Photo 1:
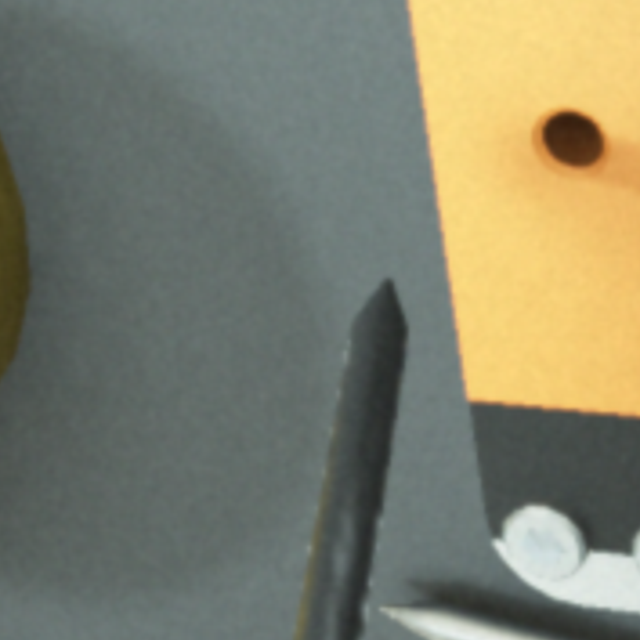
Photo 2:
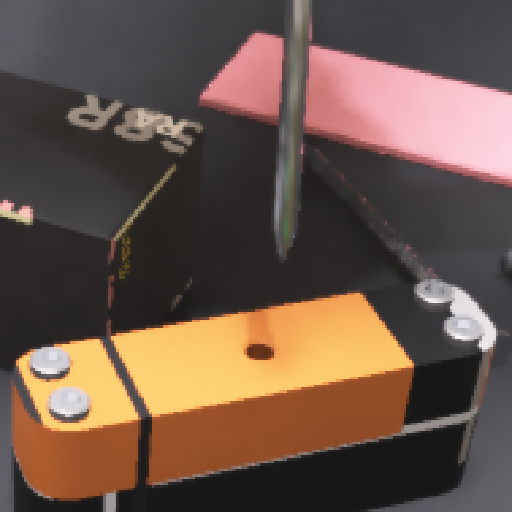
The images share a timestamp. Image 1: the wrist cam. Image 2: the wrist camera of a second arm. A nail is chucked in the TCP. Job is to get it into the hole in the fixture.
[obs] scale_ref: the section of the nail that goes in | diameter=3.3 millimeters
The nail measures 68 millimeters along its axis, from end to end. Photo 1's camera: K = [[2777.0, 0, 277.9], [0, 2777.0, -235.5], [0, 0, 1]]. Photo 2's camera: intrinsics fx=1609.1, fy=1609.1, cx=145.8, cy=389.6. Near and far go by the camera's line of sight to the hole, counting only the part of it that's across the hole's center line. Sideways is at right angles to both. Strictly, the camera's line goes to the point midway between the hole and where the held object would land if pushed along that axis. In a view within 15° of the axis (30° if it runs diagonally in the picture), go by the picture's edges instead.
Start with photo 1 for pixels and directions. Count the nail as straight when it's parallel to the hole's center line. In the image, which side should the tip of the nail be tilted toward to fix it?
Right
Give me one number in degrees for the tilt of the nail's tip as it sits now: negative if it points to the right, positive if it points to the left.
+14°
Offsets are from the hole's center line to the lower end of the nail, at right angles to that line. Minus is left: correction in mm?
4.6 mm
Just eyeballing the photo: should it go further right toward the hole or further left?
It should go further right.
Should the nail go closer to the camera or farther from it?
Closer
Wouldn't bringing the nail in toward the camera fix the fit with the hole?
Yes
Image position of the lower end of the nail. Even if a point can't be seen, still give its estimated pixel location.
(388, 281)
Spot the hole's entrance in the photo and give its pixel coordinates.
(570, 143)
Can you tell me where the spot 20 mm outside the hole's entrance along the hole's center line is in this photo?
(464, 316)
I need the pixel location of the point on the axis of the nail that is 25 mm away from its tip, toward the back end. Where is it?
(338, 581)
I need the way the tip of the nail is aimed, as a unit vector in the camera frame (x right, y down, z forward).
[0.13, -0.41, 0.90]
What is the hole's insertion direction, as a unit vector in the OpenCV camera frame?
[0.38, -0.36, 0.85]
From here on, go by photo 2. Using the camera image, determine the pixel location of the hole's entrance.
(259, 349)
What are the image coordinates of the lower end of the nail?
(282, 262)
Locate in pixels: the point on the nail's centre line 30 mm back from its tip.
(298, 27)
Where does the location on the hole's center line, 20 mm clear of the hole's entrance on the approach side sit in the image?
(273, 228)
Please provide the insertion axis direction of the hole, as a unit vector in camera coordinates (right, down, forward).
[-0.05, 0.77, 0.64]
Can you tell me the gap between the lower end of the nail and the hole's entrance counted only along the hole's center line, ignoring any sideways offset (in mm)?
18.3 mm
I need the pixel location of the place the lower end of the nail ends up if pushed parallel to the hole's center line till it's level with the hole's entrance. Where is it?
(268, 372)
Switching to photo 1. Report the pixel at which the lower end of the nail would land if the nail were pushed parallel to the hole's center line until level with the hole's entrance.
(491, 128)
